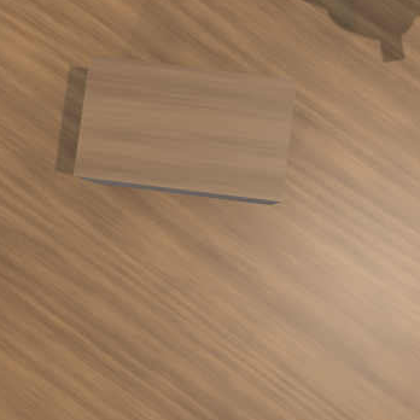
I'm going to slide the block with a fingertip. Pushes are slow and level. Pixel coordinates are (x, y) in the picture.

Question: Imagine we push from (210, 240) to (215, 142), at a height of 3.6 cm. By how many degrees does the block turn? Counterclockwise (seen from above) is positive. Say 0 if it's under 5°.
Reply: 24
